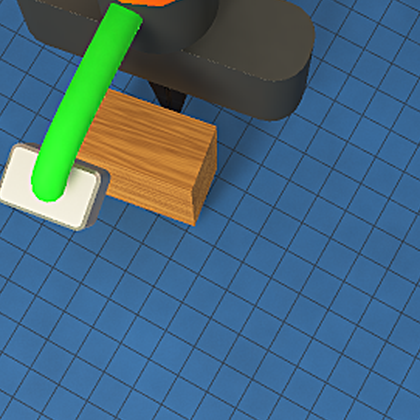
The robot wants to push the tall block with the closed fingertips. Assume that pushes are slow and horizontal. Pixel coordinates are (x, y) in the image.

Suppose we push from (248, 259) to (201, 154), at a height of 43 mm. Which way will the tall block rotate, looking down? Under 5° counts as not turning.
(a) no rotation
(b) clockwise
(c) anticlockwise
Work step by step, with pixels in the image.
In the image, it goes mostly up.
The center of mass is at (144, 157). Projected to the push's height, it's at (143, 153).
The push's line passes right of the center of mass.
Pushing up, right of the center of mass, turns it counterclockwise.
Answer: c
